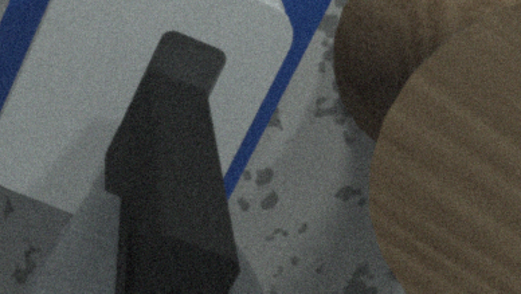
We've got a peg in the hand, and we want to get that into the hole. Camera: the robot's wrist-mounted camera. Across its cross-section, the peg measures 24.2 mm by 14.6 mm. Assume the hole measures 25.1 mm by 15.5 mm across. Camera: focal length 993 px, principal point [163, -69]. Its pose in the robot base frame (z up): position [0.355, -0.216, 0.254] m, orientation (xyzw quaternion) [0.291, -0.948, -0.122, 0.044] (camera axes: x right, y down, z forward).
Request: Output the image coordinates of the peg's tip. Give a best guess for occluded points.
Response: [156, 126]
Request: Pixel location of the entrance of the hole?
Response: [174, 88]
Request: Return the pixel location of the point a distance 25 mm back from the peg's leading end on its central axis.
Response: [161, 192]
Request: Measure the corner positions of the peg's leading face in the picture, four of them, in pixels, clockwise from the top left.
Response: [149, 67], [211, 92], [162, 183], [101, 160]
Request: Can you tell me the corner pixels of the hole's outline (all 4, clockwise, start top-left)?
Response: [166, 26], [230, 53], [183, 149], [119, 123]
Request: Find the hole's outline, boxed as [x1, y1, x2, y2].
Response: [119, 26, 230, 149]
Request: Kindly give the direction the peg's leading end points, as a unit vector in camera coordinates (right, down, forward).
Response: [-0.05, -0.31, 0.95]
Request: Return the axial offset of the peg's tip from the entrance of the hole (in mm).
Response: 8.2
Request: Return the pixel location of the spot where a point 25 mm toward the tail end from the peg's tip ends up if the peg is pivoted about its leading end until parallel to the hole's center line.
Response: [156, 185]
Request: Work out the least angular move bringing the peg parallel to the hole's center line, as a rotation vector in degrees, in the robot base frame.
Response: [2, 3, 0]
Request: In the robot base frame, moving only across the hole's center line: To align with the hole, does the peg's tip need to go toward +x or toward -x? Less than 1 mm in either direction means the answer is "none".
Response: none
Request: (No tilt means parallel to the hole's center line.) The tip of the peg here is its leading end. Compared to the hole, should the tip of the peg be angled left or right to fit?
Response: Right.
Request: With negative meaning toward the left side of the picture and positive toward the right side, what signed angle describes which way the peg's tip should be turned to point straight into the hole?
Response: +2°
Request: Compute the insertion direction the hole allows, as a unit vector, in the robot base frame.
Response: [0.00, 0.00, -1.00]
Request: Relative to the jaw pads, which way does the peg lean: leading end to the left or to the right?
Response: Left
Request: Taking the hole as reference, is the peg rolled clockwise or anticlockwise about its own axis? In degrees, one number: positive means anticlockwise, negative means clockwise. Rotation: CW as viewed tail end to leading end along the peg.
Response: -1
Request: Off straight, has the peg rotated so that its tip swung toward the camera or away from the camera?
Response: Toward the camera
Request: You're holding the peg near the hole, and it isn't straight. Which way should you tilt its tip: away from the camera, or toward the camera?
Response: away
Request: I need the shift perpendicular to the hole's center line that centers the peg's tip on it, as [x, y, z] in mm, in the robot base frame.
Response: [-0.6, -6.5, 0.0]
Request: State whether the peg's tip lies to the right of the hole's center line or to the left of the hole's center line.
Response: Left
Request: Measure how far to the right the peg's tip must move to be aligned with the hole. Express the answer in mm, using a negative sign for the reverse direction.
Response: 4.3
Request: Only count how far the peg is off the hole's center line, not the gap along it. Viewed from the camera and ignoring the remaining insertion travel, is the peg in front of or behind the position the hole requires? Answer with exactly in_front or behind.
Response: behind
